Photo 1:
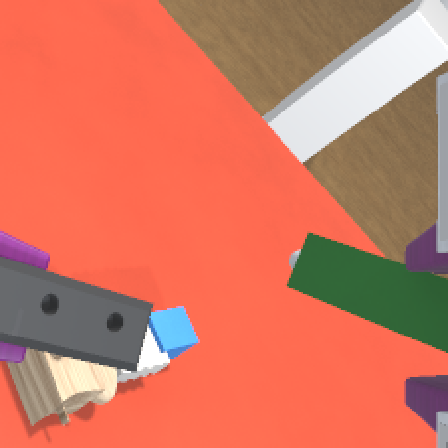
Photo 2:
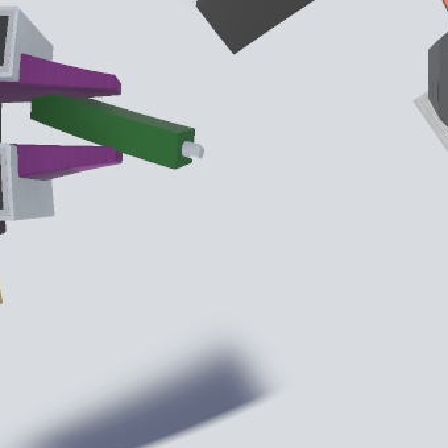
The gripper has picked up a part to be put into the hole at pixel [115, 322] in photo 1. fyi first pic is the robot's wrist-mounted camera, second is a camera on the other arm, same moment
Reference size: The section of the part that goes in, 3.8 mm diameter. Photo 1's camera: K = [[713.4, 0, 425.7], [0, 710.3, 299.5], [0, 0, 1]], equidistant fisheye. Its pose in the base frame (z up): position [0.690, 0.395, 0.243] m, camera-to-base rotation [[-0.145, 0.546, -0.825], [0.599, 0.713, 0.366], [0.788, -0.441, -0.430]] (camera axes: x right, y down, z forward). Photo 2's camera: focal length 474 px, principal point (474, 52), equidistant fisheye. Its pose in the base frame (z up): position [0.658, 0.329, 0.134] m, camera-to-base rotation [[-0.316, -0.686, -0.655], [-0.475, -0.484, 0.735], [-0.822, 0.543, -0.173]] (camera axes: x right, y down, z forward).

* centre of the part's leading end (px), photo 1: (296, 259)
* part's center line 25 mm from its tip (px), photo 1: (422, 307)
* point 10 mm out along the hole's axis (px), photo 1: (140, 329)
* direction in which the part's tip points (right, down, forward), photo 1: [-0.79, -0.29, 0.55]
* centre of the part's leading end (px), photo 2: (201, 153)
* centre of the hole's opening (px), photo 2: (429, 82)
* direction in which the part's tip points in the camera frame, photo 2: [0.98, 0.18, 0.10]
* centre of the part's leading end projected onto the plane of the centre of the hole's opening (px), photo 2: (431, 158)
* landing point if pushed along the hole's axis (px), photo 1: (116, 239)
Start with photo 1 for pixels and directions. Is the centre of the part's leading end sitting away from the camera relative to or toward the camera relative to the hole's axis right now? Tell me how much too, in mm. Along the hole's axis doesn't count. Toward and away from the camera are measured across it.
toward, 4 mm
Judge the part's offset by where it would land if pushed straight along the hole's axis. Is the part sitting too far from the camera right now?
No
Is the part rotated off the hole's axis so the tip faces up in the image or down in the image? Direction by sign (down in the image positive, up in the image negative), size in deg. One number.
-10
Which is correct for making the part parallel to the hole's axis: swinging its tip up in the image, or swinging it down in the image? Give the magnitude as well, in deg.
down, 10 deg
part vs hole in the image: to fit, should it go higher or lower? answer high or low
low
